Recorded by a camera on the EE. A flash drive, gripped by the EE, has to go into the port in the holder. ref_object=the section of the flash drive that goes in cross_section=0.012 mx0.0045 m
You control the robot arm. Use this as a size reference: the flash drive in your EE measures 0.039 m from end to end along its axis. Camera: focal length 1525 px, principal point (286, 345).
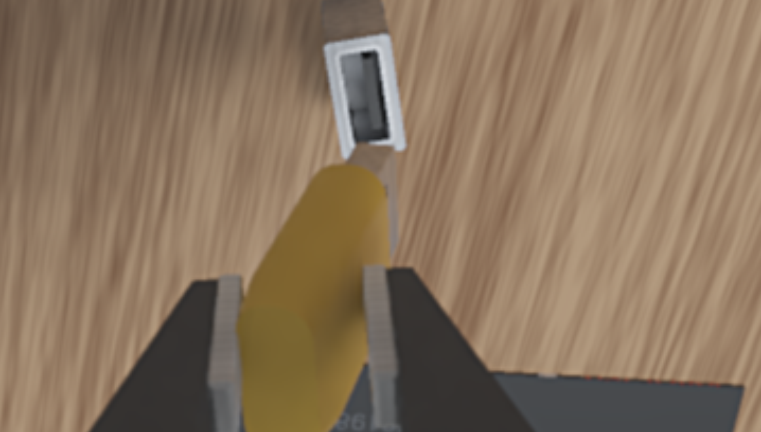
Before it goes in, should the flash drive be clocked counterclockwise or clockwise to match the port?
counterclockwise
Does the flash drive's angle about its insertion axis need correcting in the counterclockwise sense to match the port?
Yes.
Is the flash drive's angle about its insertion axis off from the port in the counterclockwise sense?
No.
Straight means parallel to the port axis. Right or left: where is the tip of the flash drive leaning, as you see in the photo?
right
